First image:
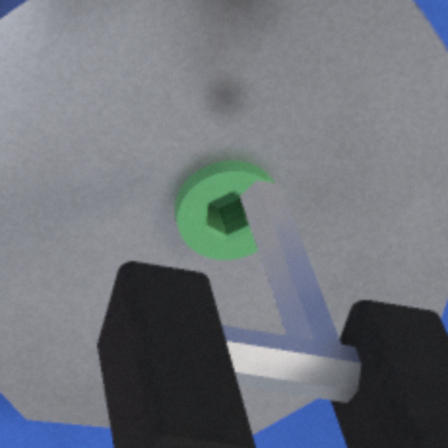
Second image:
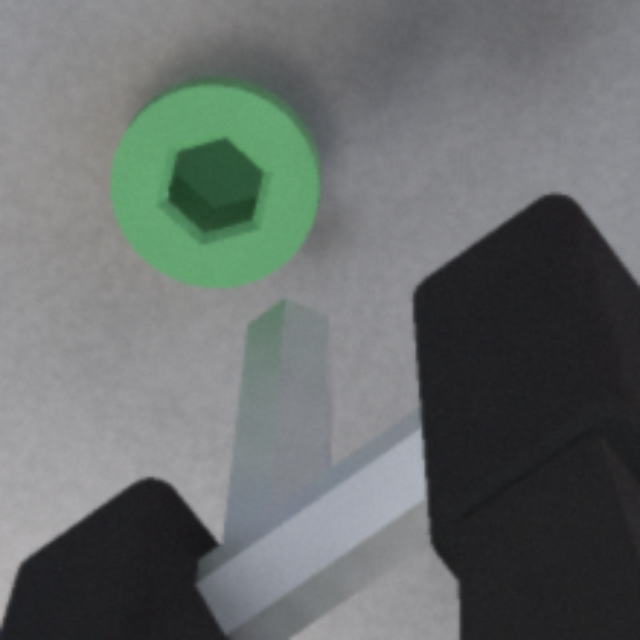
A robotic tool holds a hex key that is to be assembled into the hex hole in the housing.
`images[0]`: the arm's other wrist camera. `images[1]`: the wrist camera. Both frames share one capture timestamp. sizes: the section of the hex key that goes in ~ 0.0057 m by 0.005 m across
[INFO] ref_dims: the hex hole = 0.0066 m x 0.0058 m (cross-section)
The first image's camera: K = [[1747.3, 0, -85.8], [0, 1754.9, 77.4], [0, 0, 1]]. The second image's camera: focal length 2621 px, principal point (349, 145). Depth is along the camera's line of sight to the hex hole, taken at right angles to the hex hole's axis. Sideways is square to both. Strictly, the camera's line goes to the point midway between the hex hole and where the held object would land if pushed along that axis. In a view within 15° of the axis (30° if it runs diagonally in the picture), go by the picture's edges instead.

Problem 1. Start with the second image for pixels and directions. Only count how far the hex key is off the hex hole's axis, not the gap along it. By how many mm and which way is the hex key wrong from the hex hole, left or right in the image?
7.5 mm right
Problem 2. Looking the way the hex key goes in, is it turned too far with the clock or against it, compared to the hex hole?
Against it
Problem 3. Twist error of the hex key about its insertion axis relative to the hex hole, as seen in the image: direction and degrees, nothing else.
counterclockwise 20°
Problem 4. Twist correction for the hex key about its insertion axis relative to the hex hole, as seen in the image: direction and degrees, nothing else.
clockwise 20°
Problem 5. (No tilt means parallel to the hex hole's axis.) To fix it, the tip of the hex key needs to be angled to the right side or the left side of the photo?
It needs to be angled to the right side.
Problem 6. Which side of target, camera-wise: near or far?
Far.
